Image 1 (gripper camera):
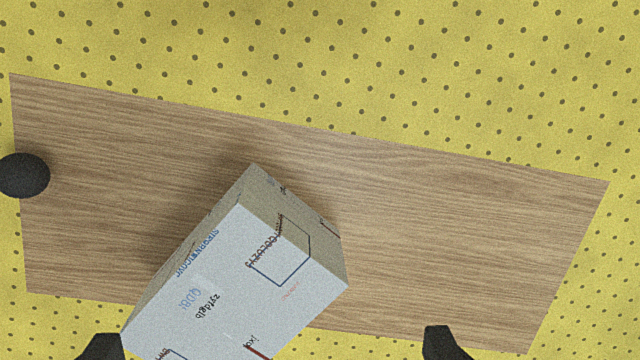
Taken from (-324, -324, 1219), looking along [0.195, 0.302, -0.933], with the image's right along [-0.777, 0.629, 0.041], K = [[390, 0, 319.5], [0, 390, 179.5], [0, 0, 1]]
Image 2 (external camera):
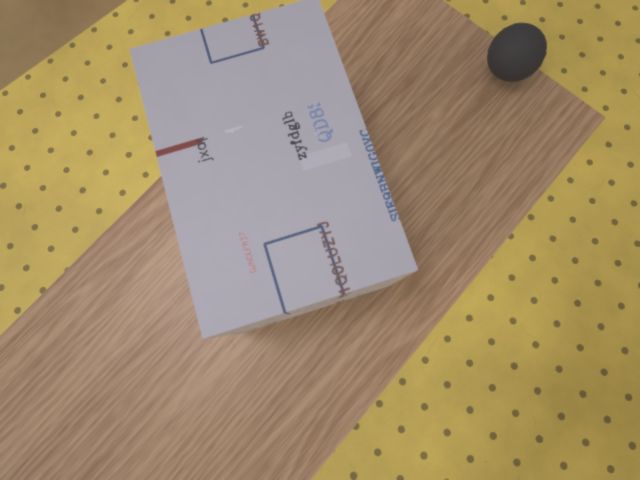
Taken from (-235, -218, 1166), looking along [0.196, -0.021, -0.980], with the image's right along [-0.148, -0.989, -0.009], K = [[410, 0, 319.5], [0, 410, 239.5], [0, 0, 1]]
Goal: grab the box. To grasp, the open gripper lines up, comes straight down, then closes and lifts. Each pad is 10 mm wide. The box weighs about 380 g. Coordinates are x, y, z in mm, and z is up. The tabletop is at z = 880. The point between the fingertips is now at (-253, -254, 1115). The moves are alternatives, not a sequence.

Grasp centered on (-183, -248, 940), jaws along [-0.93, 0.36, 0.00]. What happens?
It slips out as the fingers close.

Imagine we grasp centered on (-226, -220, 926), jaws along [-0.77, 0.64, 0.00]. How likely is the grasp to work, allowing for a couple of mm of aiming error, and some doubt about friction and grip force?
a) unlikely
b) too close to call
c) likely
a

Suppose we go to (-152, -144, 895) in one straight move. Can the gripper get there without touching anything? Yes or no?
No

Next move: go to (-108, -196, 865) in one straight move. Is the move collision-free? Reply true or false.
false

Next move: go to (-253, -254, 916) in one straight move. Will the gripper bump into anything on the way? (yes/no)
no
